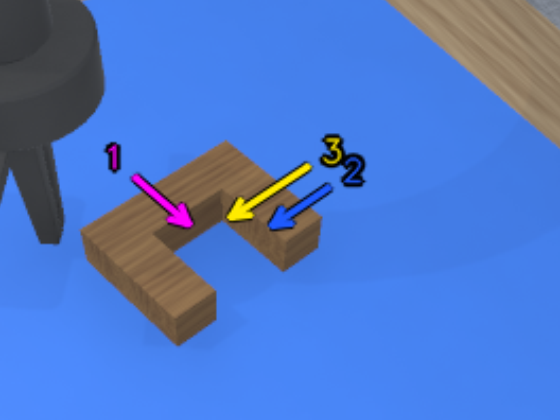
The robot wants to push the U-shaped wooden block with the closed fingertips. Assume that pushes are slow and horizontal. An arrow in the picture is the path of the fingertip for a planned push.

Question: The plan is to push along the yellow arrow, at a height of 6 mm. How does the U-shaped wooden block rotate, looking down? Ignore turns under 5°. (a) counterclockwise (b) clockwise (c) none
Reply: c

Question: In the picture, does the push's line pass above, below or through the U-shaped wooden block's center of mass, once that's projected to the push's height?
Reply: Through it

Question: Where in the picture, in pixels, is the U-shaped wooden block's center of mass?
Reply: (195, 232)

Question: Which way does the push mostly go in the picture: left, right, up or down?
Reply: left

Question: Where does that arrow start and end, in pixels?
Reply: From (307, 166) to (231, 217)
